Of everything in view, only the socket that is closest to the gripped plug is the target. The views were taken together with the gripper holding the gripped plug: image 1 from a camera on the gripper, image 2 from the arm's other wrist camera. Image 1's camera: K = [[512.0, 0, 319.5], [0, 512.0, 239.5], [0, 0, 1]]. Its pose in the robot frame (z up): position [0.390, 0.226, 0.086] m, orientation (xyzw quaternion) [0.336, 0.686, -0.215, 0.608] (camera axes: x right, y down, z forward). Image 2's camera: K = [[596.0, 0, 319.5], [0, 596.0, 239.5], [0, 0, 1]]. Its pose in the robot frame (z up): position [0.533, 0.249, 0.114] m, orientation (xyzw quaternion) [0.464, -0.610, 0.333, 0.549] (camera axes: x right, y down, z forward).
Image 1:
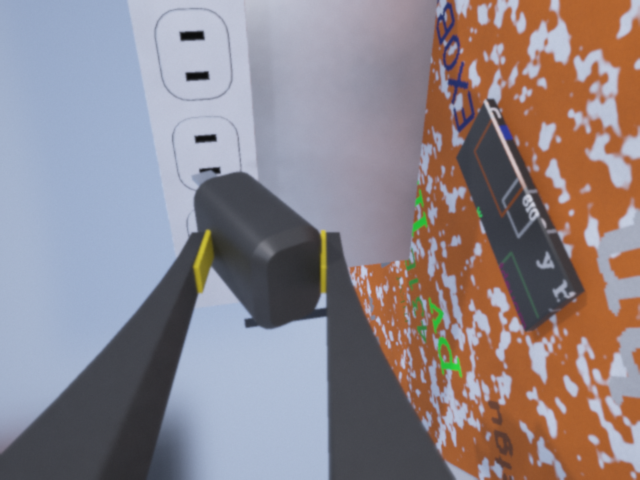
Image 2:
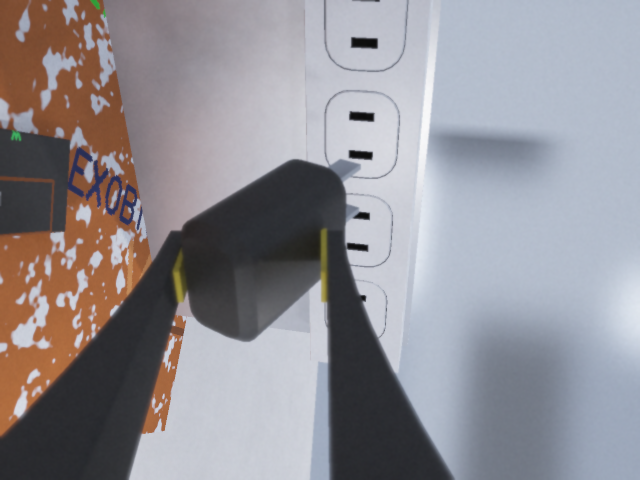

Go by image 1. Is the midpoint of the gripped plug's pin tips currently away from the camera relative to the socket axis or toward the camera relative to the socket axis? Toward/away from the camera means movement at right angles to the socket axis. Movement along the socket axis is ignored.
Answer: toward
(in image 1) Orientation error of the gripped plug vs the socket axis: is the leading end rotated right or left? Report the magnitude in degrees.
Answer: left, 21°
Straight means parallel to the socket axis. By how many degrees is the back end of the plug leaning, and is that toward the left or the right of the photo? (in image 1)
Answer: 21°, toward the right.
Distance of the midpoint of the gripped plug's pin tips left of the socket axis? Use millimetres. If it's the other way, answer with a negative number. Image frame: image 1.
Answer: 1.9
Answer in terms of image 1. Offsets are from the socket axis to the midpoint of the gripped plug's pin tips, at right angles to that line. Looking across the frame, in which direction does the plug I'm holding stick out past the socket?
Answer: To the left.
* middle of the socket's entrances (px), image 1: [207, 155]
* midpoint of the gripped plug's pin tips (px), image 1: [203, 193]
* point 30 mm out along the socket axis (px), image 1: [210, 192]
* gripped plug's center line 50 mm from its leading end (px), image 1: [283, 274]
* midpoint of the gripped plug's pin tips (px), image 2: [350, 185]
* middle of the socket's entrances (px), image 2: [361, 136]
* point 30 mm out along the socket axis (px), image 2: [344, 178]
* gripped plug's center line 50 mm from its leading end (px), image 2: [227, 277]
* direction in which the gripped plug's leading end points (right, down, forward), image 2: [0.54, -0.44, 0.71]
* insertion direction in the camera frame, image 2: [0.20, -0.52, 0.83]
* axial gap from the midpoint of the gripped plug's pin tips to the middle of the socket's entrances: 32.0 mm
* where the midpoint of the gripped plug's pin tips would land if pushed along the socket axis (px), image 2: [367, 139]
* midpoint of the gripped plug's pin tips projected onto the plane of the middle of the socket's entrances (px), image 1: [202, 153]
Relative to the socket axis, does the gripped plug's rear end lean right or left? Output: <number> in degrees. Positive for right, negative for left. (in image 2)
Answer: -20
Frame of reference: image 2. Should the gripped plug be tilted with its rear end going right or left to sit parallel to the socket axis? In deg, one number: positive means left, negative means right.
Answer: -20
